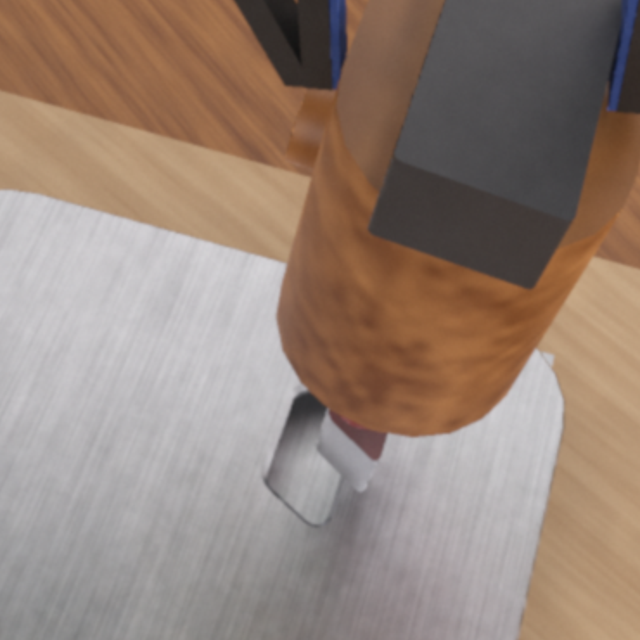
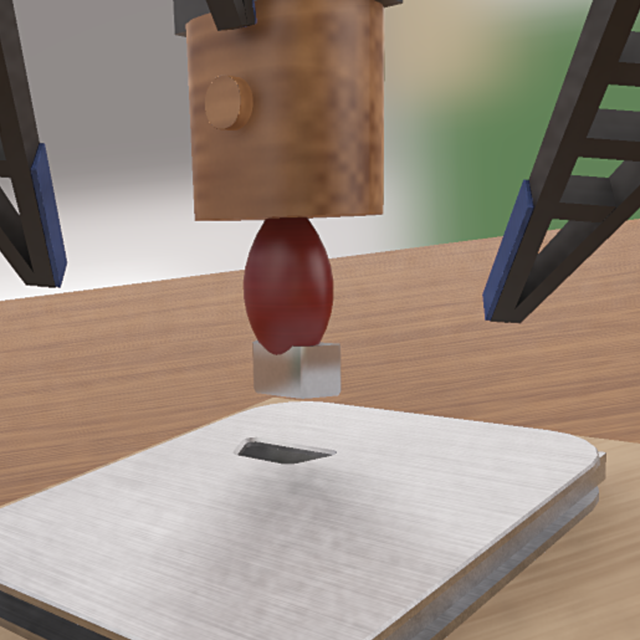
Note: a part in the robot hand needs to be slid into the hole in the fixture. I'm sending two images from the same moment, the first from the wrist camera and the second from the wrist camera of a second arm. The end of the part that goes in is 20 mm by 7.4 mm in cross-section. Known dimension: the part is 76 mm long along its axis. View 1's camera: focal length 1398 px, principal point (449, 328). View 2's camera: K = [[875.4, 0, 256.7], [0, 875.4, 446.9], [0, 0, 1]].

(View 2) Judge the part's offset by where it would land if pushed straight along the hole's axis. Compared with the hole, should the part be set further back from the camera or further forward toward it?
Further forward
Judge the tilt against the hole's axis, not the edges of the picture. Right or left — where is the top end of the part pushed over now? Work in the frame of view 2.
It is pushed over to the right.
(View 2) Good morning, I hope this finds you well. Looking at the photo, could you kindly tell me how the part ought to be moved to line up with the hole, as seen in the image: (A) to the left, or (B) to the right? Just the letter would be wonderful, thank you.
A
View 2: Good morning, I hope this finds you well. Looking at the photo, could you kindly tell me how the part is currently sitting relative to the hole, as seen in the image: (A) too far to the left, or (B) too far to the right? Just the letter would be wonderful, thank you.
B
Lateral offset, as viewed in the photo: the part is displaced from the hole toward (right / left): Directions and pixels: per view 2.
Right
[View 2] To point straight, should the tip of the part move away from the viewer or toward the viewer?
away
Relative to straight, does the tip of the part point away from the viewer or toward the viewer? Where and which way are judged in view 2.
toward
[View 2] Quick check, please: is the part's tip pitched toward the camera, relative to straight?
Yes
